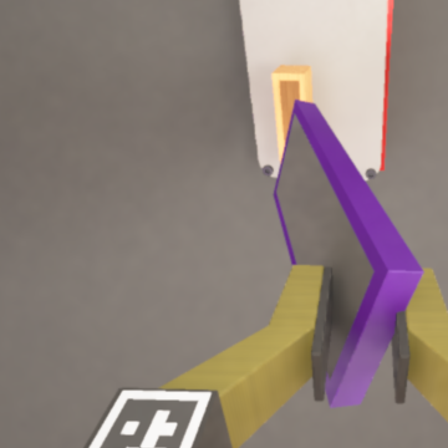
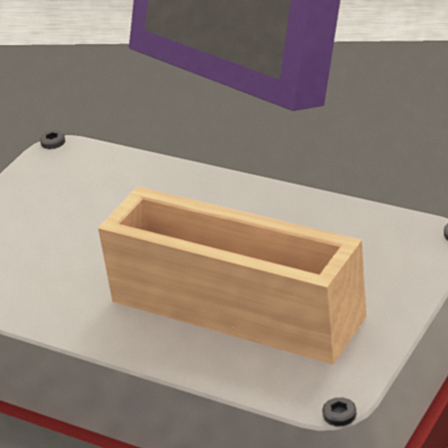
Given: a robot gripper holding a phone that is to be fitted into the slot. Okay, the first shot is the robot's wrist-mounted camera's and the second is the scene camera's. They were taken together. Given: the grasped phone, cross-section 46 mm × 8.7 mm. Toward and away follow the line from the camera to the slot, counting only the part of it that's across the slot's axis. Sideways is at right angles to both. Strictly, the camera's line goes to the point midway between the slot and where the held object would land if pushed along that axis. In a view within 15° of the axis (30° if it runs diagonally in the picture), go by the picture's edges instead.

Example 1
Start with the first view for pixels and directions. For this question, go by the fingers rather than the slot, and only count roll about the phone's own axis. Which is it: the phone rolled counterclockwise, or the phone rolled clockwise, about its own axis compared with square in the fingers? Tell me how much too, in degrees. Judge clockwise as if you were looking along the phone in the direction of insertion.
Clockwise, 17°
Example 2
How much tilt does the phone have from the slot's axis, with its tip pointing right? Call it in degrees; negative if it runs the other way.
-20
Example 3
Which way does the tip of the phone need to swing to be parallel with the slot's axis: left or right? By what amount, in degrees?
Right, 20°
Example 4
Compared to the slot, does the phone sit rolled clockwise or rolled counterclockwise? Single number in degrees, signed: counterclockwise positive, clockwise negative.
-17
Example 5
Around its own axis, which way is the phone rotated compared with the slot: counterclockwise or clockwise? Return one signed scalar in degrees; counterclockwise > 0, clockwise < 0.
-17
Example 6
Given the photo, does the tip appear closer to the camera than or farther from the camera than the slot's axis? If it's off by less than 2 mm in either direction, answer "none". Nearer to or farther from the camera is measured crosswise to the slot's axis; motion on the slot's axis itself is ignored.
Closer
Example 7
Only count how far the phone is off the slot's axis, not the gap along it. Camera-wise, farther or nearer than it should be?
Nearer
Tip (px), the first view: (293, 151)
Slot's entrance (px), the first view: (292, 127)
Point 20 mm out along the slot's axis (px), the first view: (284, 141)
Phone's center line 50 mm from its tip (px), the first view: (318, 212)
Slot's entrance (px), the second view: (226, 233)
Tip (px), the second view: (221, 76)
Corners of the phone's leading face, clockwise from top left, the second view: (128, 48), (159, 45), (324, 106), (292, 111)
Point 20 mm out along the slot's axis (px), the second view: (216, 153)
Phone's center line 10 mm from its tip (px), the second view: (228, 26)
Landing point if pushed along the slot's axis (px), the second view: (238, 214)
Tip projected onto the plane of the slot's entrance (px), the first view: (305, 126)
